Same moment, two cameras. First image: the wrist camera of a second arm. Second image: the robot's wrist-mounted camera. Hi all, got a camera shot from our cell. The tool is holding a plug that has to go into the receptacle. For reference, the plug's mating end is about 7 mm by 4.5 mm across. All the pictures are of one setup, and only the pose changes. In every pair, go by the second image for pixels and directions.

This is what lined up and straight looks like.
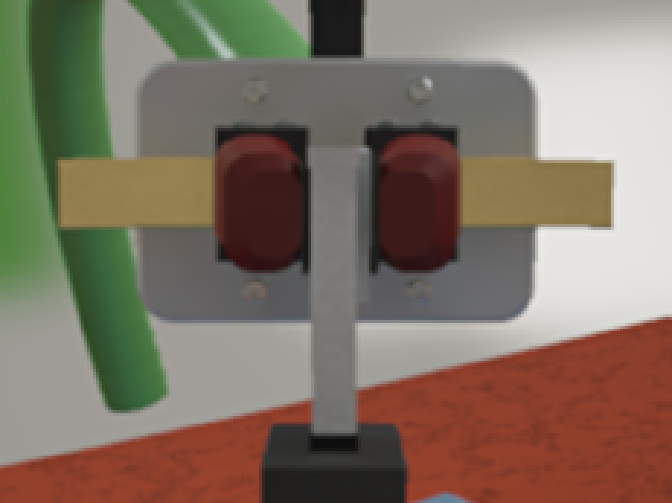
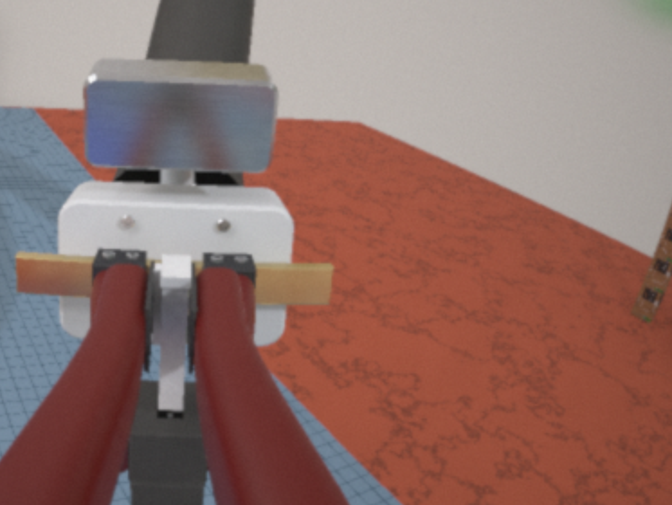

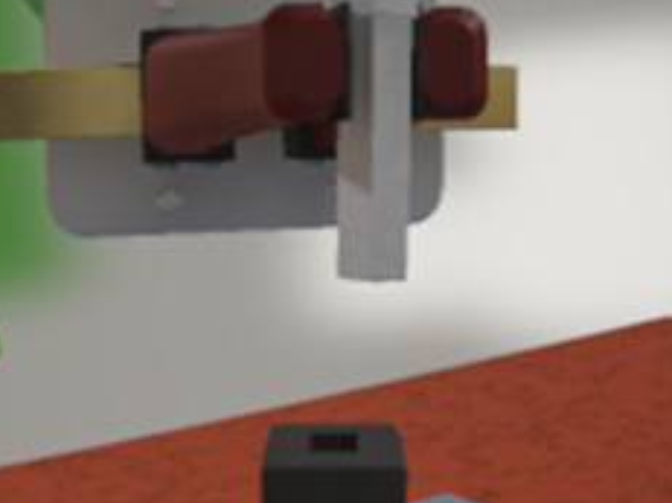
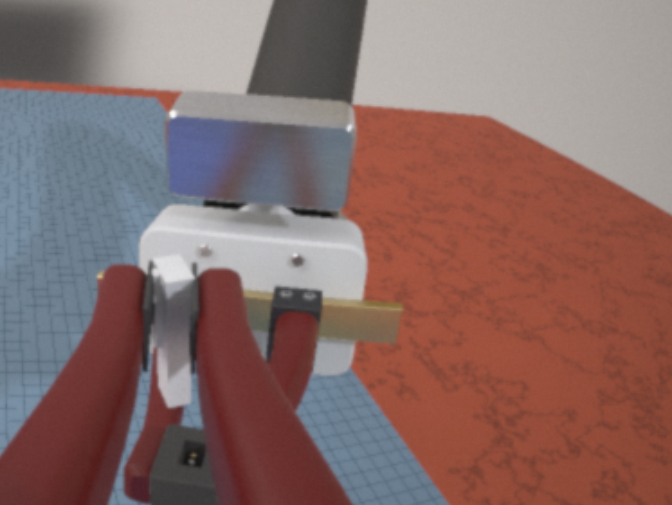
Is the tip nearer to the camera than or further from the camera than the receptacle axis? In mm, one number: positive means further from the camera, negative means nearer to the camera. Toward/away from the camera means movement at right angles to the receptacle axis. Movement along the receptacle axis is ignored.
-0.6
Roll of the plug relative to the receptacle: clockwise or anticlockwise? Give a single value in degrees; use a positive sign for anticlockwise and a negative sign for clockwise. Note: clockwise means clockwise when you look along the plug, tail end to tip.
30
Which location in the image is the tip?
(174, 395)

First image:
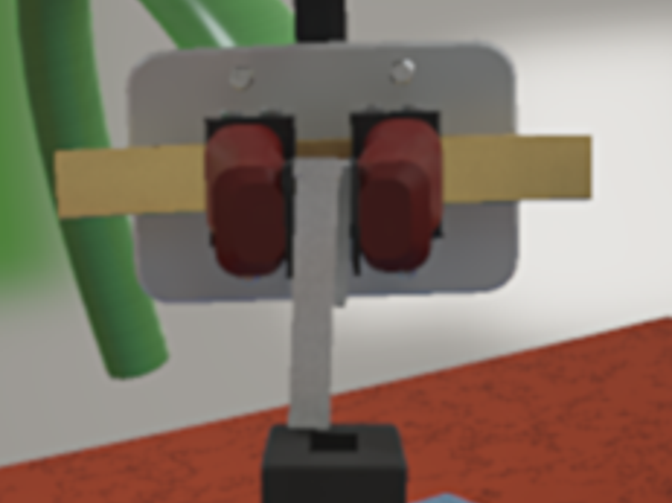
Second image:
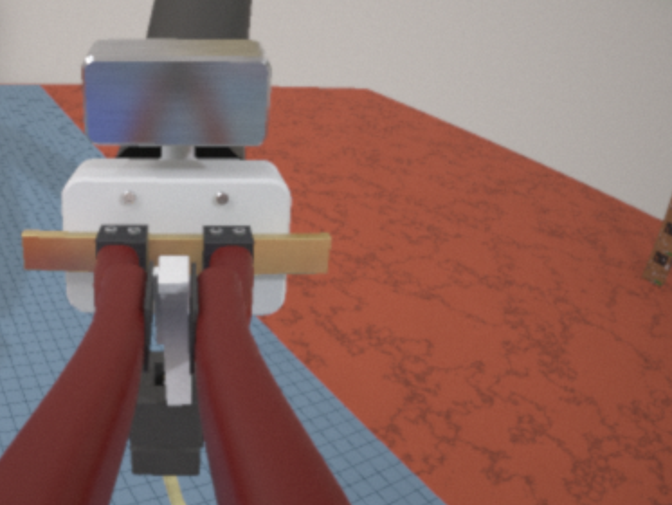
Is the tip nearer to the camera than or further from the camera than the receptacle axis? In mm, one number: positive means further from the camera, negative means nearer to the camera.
-6.5
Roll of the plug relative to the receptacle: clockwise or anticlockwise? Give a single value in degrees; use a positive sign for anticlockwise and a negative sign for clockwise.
0
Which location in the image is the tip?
(179, 393)

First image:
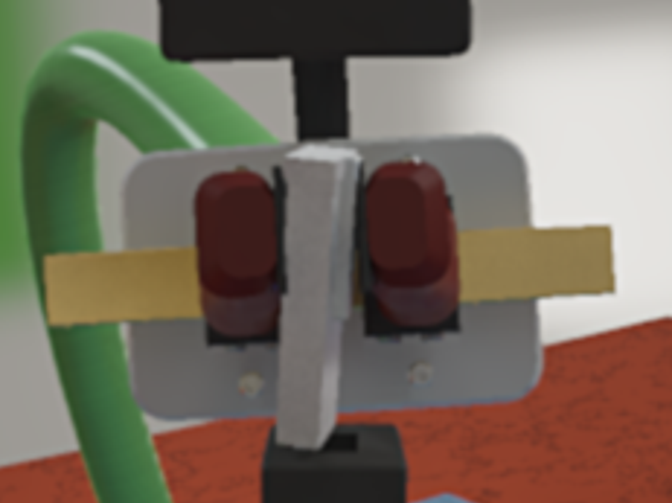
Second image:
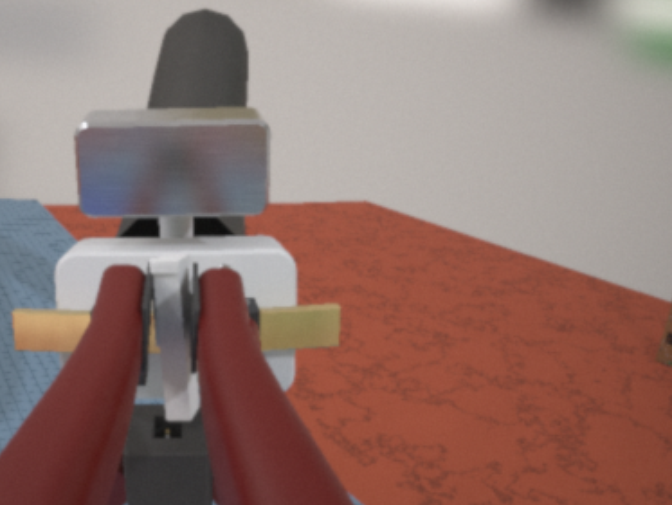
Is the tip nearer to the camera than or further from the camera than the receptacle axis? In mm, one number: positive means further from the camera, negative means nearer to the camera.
2.1
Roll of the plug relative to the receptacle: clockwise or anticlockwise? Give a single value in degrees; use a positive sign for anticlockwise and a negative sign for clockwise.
-14
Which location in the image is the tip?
(183, 414)
